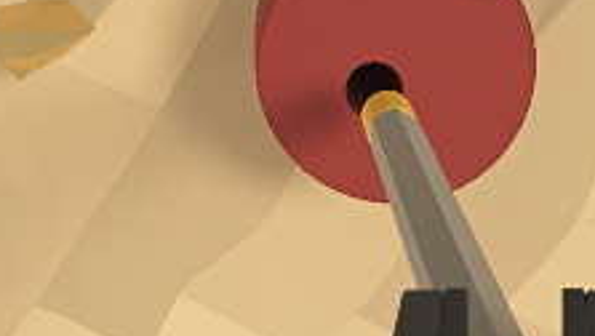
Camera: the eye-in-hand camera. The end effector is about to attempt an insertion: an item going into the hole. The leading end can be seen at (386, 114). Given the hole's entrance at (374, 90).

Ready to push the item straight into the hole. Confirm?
Yes. It's lined up and straight, so push it straight in.

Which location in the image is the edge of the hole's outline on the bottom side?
(374, 119)

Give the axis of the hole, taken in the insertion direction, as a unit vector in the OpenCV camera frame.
[-0.14, -0.22, 0.97]

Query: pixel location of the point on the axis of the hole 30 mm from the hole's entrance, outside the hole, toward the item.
(387, 125)

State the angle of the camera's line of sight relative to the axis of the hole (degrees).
10°

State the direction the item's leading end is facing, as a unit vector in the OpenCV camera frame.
[-0.14, -0.22, 0.96]

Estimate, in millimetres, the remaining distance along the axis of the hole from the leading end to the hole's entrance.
Hard to tell from nearly end-on: roughly 9 to 39 mm. A side view would help.

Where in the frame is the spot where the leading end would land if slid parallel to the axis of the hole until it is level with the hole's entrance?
(377, 90)

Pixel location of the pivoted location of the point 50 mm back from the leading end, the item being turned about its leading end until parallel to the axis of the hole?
(414, 187)
